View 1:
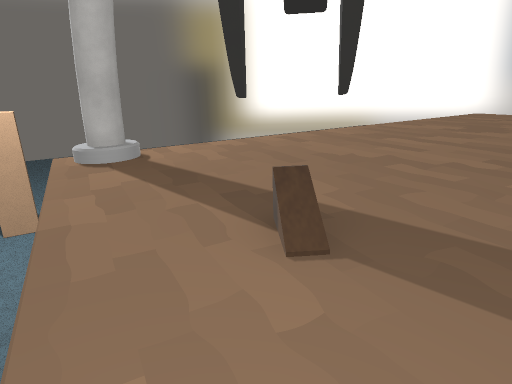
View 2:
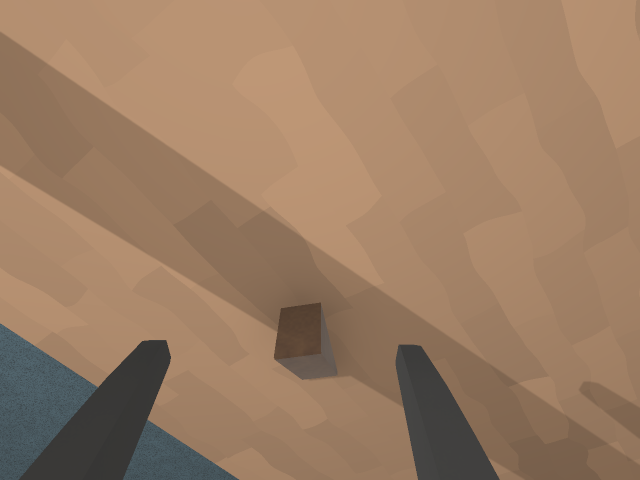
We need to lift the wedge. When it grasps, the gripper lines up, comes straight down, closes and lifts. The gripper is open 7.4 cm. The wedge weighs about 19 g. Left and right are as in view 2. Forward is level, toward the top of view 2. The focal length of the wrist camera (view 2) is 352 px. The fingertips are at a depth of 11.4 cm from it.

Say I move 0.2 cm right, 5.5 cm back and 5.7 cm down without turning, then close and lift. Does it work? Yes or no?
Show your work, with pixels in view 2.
Open fingertips: (234, 340) and (370, 343)
Their height above the table: 2.6 cm
Way in: clear.
The fingers overlap it by 1.2 cm from their tips.
Width at the pads: 2.6 cm
Once gripped, the pads press on it about 5° from head-on.
Weight: about 19 g
Center of mass: (307, 347), 1.9 cm horizontally from the middle of where it's gripped
The pads can hold that.
Answer: Yes
